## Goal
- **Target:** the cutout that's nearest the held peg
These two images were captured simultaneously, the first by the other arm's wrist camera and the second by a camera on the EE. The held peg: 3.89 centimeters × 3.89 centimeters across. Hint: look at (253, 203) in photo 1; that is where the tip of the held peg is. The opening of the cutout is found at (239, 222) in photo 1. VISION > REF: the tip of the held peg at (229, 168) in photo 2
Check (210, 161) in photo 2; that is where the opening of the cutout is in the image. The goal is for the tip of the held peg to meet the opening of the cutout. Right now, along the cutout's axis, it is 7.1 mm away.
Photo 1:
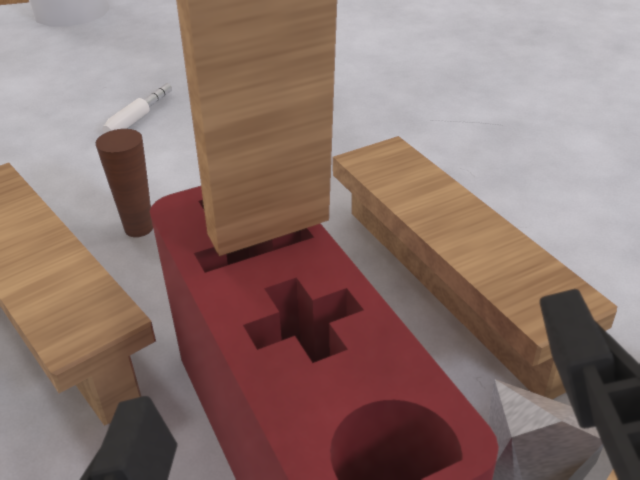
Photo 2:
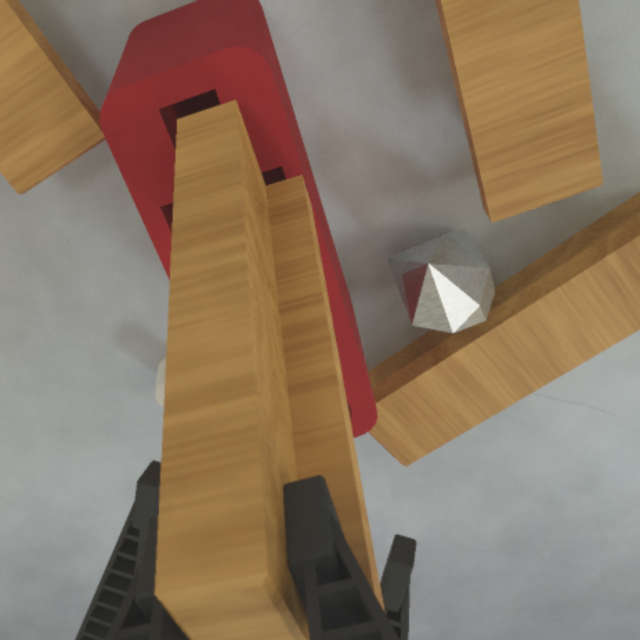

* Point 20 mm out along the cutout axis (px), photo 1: (233, 174)
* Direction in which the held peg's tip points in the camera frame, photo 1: [-0.02, 0.70, 0.72]
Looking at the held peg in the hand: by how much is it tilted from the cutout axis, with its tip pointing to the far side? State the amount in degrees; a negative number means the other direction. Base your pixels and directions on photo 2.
-7
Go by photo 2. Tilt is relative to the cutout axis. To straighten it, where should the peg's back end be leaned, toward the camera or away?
It should be leaned toward the camera.
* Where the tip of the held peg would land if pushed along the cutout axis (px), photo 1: (255, 220)
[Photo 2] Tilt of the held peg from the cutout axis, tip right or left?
Left
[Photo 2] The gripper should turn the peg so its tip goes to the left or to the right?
So the tip goes to the right.
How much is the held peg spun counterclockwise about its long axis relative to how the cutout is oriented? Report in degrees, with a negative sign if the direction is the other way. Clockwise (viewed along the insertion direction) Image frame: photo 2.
-1
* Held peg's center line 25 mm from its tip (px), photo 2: (231, 216)
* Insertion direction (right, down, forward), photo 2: [0.01, -0.60, 0.80]
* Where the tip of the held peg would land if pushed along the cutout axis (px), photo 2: (229, 158)
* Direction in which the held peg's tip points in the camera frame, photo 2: [-0.01, -0.70, 0.72]
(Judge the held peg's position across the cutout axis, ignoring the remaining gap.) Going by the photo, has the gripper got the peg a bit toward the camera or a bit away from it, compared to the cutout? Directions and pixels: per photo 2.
A bit toward the camera, 1.1 mm.
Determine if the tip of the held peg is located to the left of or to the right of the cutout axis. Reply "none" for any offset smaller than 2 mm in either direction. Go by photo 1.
Right
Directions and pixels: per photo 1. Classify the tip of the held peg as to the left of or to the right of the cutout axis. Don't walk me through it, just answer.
Right
